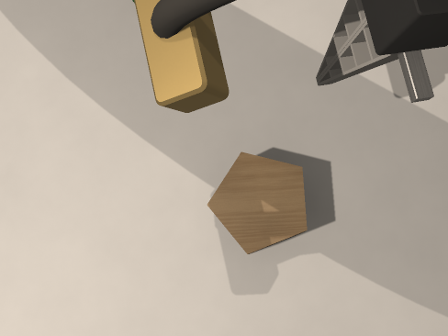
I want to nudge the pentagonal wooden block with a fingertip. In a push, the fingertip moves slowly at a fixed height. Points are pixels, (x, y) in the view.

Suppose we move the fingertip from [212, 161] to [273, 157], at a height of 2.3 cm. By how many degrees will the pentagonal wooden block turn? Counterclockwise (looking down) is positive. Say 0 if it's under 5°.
-36
